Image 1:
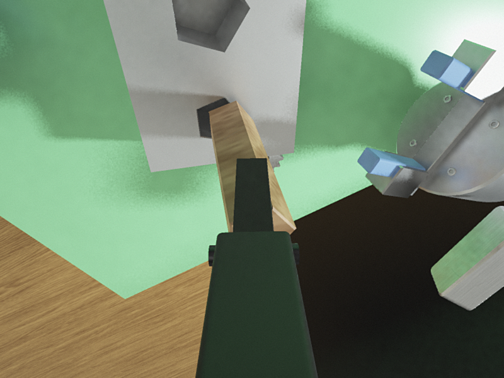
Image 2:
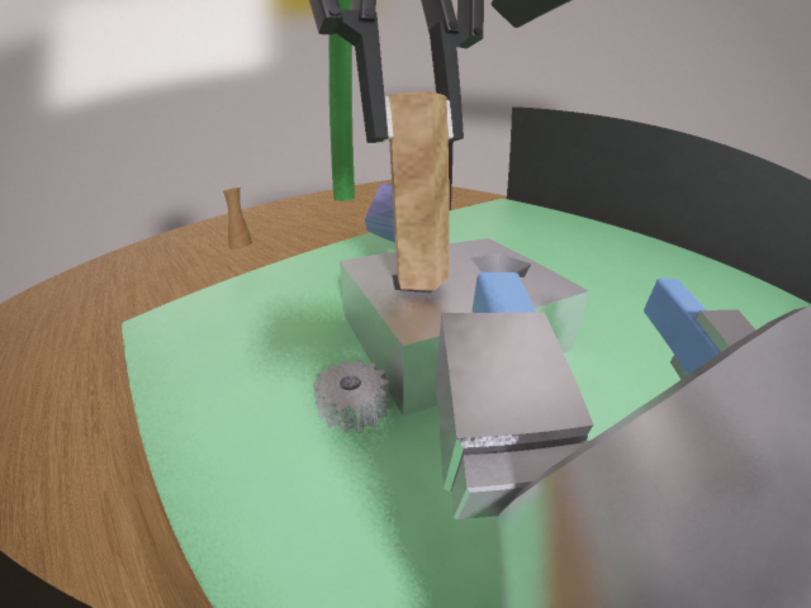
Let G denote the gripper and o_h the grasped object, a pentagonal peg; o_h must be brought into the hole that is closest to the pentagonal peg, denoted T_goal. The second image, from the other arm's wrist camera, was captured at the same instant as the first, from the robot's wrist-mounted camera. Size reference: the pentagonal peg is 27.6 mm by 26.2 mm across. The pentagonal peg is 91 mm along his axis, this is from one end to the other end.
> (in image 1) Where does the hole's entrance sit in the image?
(218, 121)

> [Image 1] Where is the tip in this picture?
(229, 122)

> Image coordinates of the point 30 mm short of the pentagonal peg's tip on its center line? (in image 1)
(237, 149)

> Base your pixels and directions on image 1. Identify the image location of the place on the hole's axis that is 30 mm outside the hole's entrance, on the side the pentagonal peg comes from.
(226, 146)

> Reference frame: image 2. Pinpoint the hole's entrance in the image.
(416, 280)

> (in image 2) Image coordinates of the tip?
(421, 280)

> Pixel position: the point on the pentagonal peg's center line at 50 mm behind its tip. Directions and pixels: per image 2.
(418, 182)

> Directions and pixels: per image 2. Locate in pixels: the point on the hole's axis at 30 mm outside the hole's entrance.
(417, 226)

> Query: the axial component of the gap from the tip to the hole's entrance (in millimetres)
2.7 mm

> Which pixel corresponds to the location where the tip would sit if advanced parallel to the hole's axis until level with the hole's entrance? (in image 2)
(421, 285)

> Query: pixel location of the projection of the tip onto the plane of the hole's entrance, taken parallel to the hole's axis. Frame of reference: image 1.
(228, 120)

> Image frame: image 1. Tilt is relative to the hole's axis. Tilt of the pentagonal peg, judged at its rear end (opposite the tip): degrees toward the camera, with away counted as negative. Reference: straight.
-2°

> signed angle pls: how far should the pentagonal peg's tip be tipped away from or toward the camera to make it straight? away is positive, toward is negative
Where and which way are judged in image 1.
+2°

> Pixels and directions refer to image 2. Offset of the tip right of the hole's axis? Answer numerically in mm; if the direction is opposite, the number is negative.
2.7

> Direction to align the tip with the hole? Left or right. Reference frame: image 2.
left
